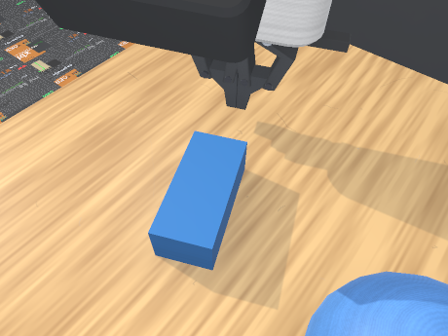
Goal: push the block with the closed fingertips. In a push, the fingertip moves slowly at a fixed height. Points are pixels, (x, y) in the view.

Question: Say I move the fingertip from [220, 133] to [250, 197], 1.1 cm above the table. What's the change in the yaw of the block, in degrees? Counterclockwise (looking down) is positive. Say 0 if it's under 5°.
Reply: -28
